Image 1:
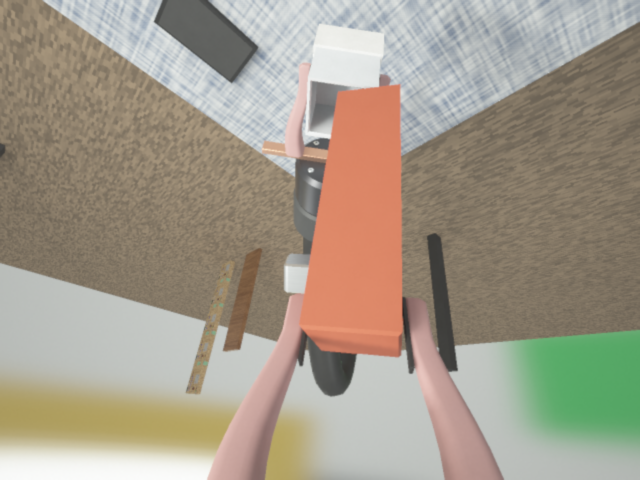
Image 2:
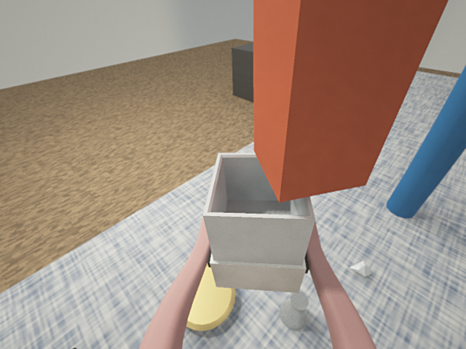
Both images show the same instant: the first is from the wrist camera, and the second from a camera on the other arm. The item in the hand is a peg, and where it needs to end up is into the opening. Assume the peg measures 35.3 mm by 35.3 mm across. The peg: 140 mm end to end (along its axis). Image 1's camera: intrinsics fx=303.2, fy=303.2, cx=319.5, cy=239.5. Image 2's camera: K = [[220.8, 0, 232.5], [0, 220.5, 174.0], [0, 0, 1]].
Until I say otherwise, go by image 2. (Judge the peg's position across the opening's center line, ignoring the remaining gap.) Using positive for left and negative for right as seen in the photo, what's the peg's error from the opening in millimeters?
-18.9 mm
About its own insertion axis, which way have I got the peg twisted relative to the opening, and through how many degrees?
Counterclockwise, through 16.8 degrees.
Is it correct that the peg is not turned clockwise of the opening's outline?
Yes
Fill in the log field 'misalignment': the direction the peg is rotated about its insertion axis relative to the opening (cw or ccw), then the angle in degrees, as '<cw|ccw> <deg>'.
ccw 16.8
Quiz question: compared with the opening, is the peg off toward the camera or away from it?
Away from it
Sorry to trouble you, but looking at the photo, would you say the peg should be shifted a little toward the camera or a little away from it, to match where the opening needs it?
toward
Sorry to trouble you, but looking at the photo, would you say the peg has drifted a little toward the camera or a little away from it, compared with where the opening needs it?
away
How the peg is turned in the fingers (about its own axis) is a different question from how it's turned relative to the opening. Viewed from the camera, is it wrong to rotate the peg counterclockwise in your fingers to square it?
Yes
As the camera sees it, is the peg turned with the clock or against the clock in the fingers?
against
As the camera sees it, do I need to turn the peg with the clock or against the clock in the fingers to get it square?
with
